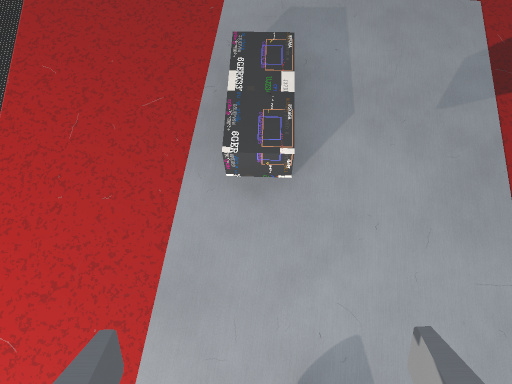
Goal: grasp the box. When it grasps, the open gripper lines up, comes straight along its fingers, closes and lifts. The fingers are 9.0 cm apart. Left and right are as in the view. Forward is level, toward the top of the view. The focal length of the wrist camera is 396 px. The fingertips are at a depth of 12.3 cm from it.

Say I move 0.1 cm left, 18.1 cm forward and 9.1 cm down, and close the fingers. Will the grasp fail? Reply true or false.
false

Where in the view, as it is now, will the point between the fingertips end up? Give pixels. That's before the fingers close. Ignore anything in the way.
[261, 83]

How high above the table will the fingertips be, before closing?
2.0 cm

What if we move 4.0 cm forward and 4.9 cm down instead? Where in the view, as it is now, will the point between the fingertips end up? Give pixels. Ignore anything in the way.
[263, 262]

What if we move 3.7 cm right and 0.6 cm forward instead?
[382, 326]

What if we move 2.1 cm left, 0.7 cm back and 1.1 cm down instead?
[201, 372]

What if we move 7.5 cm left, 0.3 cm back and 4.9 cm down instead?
[86, 361]

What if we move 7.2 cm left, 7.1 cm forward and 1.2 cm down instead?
[89, 166]

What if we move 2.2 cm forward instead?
[263, 277]

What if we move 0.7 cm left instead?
[241, 346]

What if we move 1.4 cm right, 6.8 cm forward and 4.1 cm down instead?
[293, 200]
